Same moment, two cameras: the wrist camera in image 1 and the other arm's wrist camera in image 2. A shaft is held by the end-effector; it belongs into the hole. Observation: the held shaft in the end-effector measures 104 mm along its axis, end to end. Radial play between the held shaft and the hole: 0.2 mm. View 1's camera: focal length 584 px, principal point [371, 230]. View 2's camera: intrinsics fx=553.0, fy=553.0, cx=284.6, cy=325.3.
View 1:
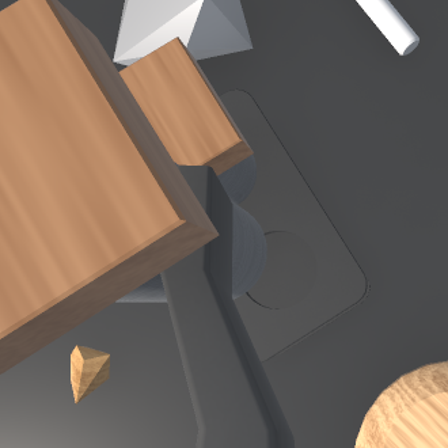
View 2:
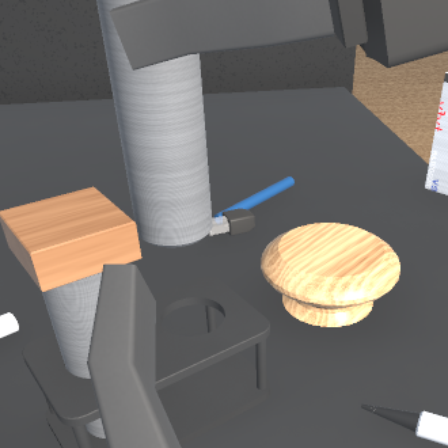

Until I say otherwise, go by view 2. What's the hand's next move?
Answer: Move the shaft 3.0 mm to the right and 8.6 mm further from the camera. Then guide it straight in.
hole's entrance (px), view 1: [277, 269]
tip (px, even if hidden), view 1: [218, 252]
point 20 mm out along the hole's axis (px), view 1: [267, 266]
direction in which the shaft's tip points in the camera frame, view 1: [0.02, 0.13, 0.99]
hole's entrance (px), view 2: [192, 316]
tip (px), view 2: [175, 231]
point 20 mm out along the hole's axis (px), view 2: [188, 280]
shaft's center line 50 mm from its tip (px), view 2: [159, 101]
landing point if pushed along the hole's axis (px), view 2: [187, 328]
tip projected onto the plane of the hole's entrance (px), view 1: [254, 264]
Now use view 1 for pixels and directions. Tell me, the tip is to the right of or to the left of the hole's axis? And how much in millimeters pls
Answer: left, 8.9 mm
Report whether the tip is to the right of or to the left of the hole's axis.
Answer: left
